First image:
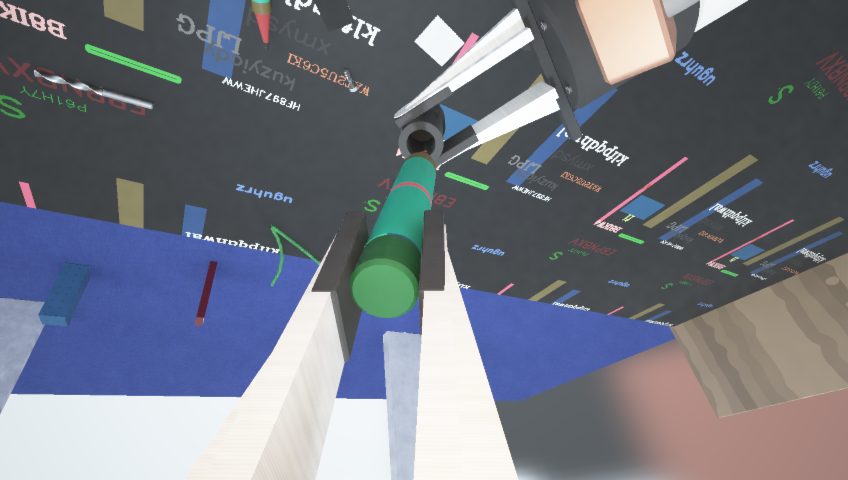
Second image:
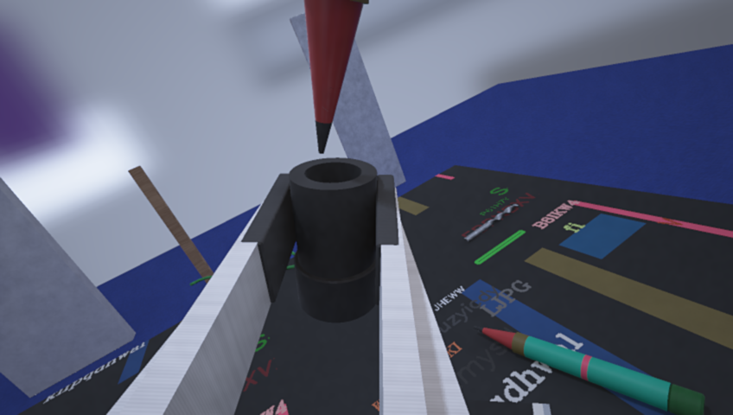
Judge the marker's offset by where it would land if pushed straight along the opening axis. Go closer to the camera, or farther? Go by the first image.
Closer.
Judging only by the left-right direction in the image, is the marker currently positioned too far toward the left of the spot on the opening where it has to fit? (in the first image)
No
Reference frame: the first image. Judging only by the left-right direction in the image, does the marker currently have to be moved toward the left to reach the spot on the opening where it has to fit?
Yes
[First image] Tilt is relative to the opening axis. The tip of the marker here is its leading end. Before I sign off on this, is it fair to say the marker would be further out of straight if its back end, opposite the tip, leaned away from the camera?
No
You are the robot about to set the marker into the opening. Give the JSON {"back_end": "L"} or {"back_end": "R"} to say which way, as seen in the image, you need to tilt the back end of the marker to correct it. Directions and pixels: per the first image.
{"back_end": "R"}
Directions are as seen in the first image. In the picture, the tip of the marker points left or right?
right
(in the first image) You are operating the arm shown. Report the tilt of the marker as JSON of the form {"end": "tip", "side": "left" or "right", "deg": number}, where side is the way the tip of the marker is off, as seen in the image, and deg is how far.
{"end": "tip", "side": "right", "deg": 3}
